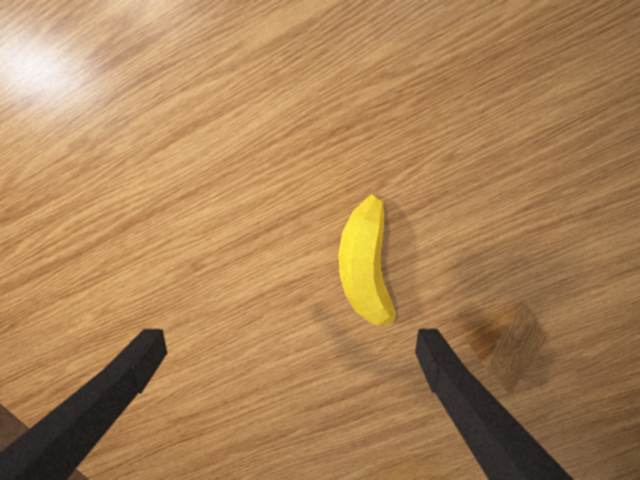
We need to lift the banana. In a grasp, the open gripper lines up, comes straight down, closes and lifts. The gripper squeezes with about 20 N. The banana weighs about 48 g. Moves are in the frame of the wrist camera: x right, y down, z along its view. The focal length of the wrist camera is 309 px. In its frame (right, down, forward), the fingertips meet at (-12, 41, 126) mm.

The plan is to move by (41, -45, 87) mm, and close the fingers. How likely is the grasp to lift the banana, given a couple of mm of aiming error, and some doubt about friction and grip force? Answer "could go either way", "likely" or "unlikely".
could go either way

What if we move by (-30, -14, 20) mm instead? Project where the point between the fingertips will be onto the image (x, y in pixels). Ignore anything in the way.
(231, 297)

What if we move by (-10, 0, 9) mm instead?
(270, 334)

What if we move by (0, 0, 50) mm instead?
(299, 312)

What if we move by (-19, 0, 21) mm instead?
(254, 326)
